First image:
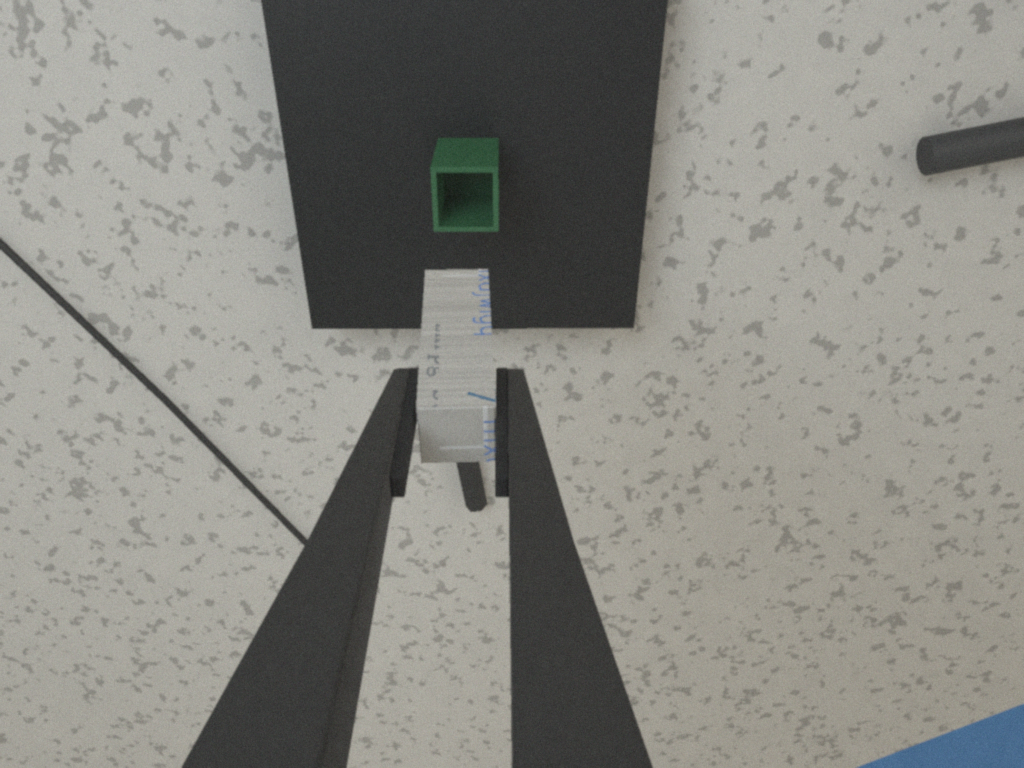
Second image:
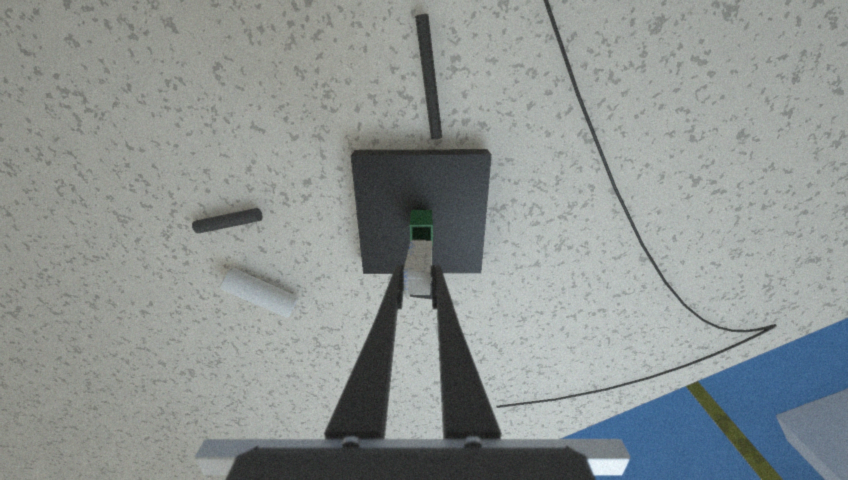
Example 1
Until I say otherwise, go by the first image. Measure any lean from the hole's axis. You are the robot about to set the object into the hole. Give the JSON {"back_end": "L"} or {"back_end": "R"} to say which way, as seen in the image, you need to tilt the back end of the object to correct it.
{"back_end": "L"}

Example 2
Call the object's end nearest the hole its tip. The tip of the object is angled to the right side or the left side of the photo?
It is angled to the left side.

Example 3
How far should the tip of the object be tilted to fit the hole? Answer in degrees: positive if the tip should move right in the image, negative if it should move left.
+3.5°

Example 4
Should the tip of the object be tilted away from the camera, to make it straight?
Yes

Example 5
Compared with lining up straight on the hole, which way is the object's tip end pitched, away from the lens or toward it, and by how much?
Toward the lens, 7.2°

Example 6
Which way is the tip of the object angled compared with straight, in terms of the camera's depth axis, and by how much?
Toward the camera, 7.2°

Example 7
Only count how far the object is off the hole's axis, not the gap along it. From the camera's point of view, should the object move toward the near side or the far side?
Toward the near side.
